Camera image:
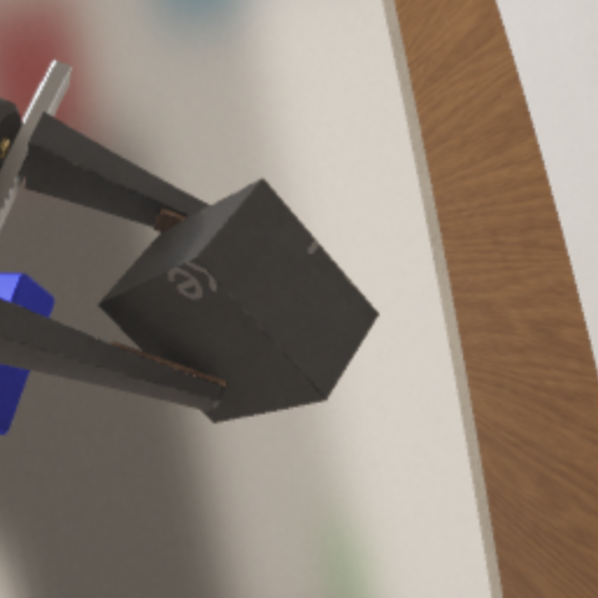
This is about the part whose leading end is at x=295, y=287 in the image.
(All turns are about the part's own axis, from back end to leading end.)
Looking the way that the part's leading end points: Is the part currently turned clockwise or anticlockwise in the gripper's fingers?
anticlockwise
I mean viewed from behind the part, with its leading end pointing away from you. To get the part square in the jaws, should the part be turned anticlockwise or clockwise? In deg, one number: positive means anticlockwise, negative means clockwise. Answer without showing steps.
-19.1
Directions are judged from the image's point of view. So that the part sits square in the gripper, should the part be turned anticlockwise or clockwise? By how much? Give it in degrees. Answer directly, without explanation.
19.1 degrees anticlockwise
